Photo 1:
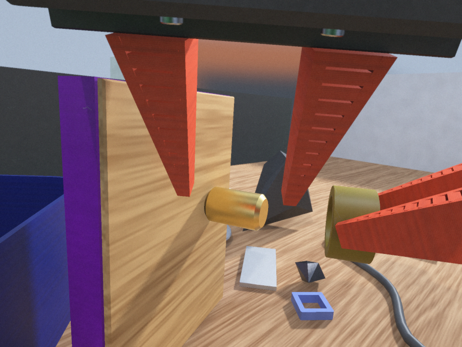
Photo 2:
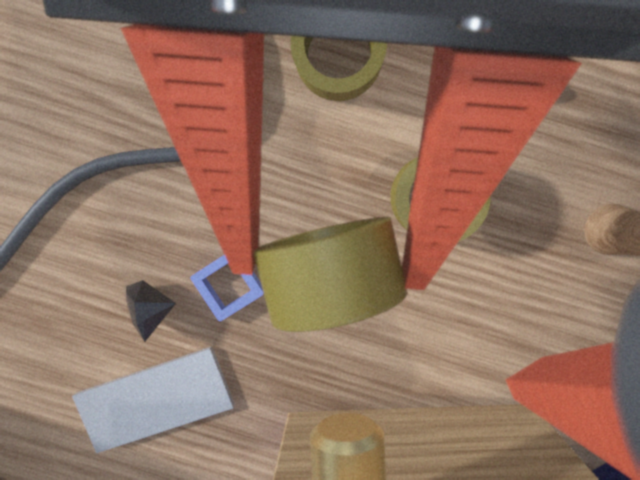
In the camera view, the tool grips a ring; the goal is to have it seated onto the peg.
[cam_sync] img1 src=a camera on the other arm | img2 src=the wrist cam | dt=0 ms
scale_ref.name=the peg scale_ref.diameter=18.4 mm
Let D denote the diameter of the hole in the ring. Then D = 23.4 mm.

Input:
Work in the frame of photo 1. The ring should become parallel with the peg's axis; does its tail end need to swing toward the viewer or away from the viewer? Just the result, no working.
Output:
toward

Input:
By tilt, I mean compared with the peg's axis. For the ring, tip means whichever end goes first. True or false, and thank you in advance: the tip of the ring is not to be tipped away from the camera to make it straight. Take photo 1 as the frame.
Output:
False

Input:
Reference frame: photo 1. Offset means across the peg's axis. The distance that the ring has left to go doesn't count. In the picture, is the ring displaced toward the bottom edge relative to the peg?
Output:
No

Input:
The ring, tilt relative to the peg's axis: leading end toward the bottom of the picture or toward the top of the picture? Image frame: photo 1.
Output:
down

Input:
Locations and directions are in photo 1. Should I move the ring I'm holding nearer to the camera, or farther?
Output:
I should move it farther.

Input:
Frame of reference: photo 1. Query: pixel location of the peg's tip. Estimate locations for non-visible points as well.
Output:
(263, 213)

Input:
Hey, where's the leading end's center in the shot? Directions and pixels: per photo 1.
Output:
(328, 220)

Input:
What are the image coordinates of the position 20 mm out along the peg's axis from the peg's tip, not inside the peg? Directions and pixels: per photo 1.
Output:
(304, 220)

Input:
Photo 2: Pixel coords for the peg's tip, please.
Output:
(346, 426)

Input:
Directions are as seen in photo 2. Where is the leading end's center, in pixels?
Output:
(339, 306)

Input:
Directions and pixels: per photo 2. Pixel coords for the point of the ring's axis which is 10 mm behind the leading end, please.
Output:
(329, 266)

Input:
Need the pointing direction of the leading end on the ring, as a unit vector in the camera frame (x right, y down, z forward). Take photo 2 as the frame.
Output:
[0.23, 0.97, 0.10]

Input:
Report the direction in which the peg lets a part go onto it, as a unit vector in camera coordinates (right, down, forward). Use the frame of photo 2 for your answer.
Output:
[0.06, 0.99, 0.11]

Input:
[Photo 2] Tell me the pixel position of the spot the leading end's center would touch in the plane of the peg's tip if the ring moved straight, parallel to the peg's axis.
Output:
(346, 431)

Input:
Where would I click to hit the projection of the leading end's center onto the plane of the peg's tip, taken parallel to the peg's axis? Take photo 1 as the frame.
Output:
(264, 208)
